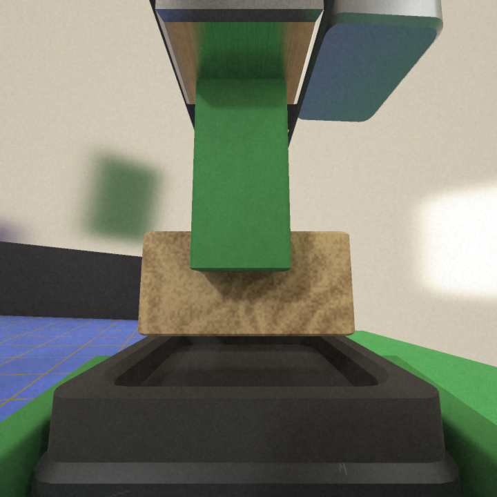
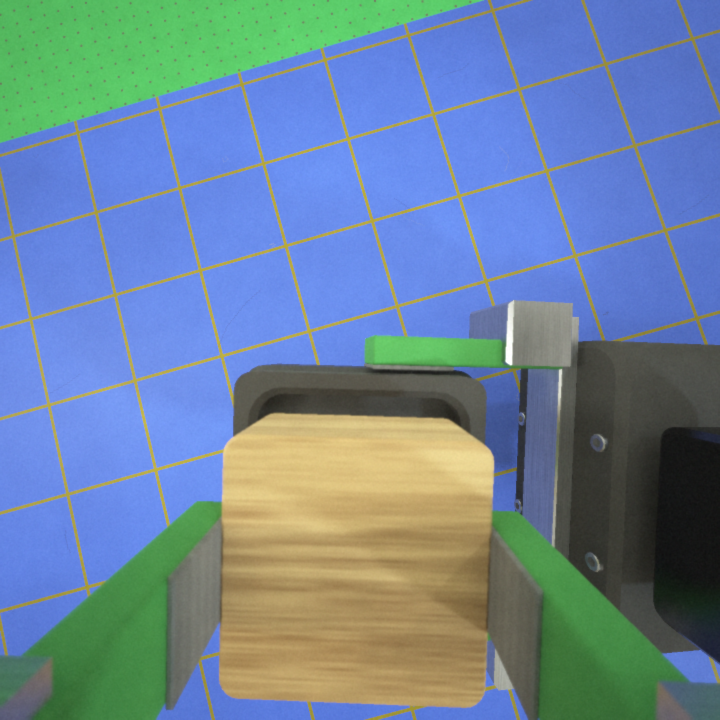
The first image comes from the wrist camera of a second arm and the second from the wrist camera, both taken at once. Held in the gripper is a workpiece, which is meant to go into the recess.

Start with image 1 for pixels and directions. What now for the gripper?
It's lined up and straight, so slide it straight in.
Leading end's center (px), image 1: (246, 317)
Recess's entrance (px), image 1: (246, 341)
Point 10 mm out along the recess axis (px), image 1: (246, 309)
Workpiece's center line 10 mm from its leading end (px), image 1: (246, 286)
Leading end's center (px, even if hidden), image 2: (356, 512)
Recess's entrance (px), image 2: (356, 499)
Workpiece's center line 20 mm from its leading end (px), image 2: (354, 563)
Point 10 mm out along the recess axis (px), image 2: (356, 517)
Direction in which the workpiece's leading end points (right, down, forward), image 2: [0.01, -0.02, 1.00]
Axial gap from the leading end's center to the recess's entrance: 7.4 mm
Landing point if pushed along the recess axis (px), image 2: (356, 499)
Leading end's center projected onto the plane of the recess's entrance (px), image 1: (246, 341)

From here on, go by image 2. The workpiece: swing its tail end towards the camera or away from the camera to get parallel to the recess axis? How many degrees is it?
0°
